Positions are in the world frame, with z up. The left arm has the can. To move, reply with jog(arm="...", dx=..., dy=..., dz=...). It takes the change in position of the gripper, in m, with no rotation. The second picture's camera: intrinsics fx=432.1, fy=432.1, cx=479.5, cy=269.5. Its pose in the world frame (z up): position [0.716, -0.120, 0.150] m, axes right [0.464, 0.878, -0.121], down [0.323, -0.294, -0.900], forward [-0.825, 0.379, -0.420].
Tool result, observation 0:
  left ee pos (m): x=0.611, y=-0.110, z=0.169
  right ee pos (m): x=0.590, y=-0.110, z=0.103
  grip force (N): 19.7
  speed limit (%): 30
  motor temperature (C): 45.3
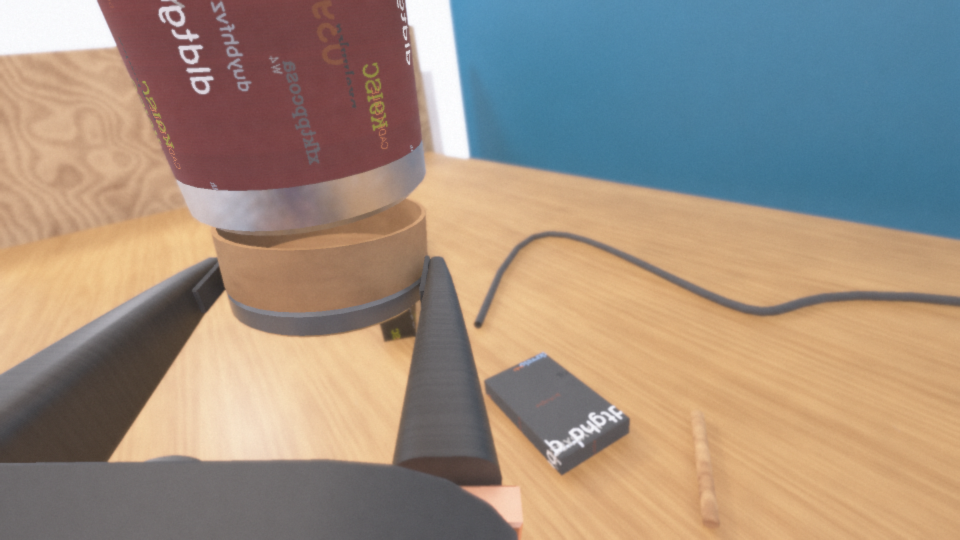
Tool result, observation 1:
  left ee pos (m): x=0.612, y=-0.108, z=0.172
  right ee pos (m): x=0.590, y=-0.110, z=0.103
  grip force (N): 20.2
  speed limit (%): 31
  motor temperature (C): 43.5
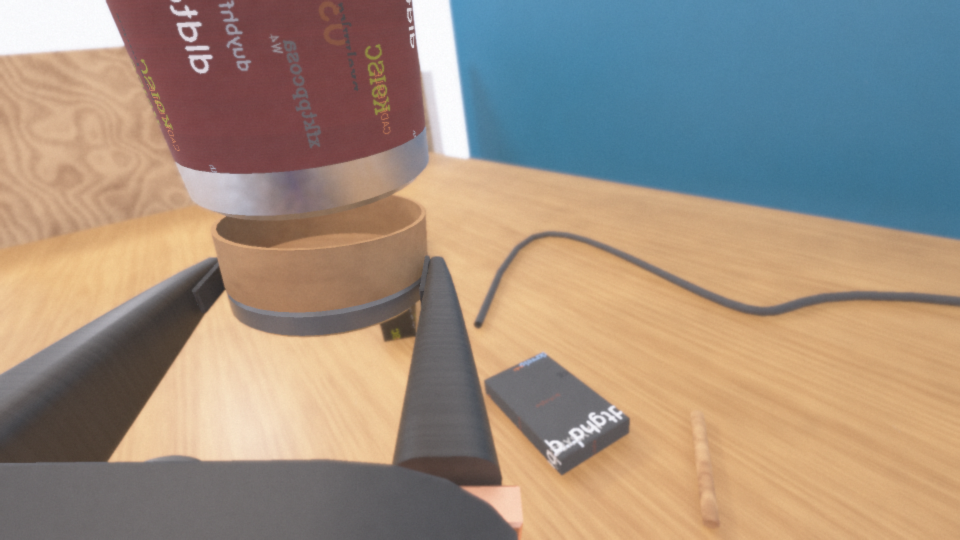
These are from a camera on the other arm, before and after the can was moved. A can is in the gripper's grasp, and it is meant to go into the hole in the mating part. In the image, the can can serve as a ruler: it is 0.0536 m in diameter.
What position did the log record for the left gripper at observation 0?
x=0.611, y=-0.110, z=0.169

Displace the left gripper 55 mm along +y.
jog(arm="left", dx=0.000, dy=0.055, dz=0.000)

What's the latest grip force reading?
20.2 N
